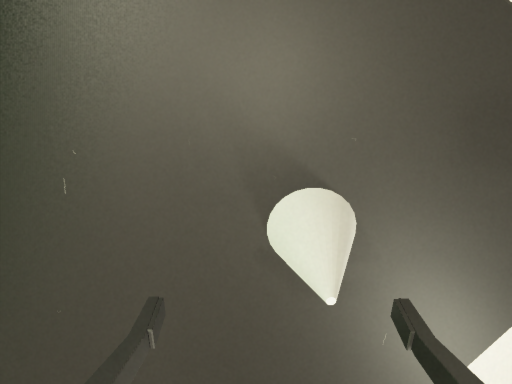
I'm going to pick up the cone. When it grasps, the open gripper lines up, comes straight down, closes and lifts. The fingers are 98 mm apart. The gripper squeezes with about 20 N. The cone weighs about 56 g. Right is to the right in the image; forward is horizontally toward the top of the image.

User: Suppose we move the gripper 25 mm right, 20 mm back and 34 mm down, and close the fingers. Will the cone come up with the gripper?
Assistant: No

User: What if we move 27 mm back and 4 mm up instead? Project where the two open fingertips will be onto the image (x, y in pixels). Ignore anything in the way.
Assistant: (169, 358) and (385, 360)

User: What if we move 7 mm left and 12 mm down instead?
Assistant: (156, 287) and (368, 289)

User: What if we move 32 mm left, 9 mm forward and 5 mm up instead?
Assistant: (82, 296) and (322, 297)

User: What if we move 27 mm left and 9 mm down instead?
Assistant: (109, 291) and (325, 293)
